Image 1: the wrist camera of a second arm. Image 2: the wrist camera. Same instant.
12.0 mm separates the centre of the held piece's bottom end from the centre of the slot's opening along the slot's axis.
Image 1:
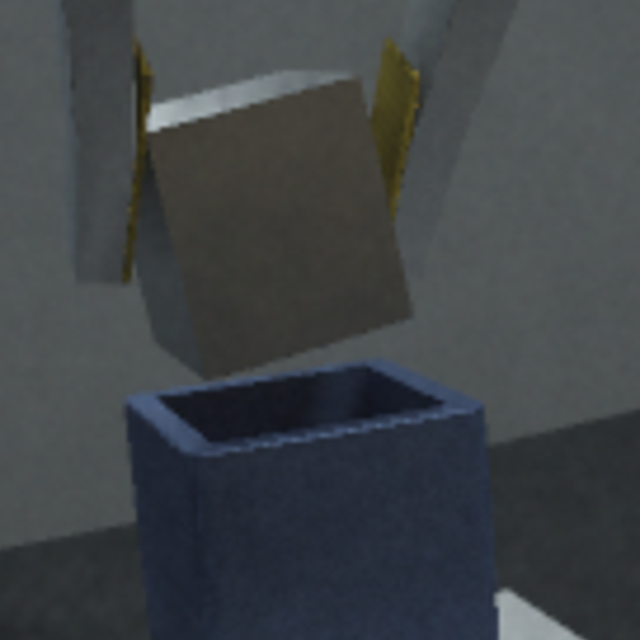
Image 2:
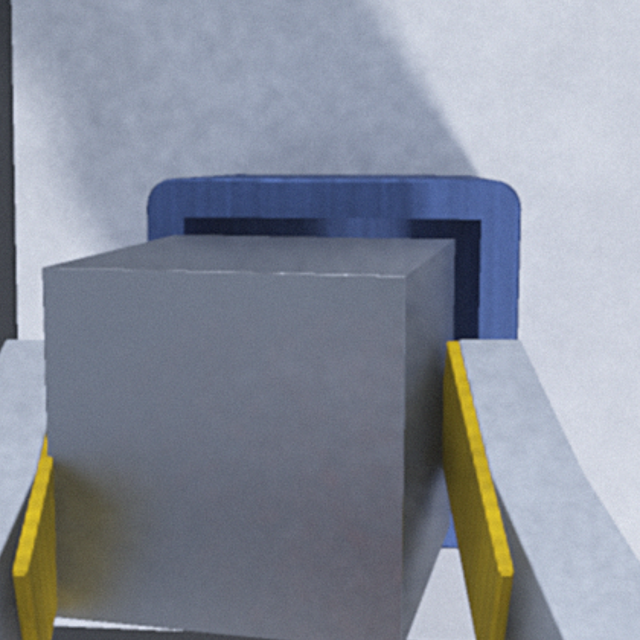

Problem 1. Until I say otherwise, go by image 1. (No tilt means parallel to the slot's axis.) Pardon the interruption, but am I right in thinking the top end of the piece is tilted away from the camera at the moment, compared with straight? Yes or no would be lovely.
No

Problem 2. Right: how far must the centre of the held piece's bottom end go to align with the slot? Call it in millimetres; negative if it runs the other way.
1.6

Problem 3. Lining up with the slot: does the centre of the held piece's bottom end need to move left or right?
right

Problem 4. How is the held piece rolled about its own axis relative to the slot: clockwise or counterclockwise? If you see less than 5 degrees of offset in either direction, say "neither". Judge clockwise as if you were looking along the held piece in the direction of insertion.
neither

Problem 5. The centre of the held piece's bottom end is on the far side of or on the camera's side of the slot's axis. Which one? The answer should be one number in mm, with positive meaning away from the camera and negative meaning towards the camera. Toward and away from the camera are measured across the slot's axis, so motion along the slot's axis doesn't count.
-0.1

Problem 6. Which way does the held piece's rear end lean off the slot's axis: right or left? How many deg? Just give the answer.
left, 8 degrees

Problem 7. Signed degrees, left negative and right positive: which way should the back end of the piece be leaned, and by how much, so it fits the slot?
+8°

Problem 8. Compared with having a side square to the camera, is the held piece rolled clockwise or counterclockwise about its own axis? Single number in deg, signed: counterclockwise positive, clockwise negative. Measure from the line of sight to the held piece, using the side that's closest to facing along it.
15
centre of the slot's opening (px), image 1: [295, 401]
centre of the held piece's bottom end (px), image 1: [278, 331]
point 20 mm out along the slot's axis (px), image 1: [284, 282]
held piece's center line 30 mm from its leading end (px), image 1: [236, 155]
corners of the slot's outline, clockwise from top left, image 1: [154, 397], [366, 365], [449, 404], [211, 443]
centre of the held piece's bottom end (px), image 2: [311, 377]
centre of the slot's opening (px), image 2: [329, 365]
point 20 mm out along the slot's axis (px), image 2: [319, 392]
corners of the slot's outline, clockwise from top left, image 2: [183, 216], [481, 219], [474, 513], [185, 503]
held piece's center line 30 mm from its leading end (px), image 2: [245, 433]
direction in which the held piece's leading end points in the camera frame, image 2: [0.26, -0.13, 0.96]
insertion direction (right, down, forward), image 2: [0.11, -0.11, 0.99]
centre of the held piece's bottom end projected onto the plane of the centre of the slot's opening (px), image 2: [317, 362]
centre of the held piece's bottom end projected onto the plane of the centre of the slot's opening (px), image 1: [285, 402]

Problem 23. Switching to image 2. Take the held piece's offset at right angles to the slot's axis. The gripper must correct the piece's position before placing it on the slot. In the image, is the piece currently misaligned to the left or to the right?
To the left
